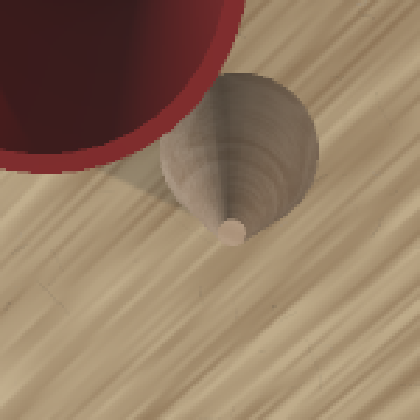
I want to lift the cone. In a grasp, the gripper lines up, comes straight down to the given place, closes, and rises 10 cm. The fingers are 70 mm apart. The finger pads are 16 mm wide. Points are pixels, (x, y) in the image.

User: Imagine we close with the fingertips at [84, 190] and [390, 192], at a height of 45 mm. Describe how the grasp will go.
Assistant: It's held firmly, and lifts cleanly.
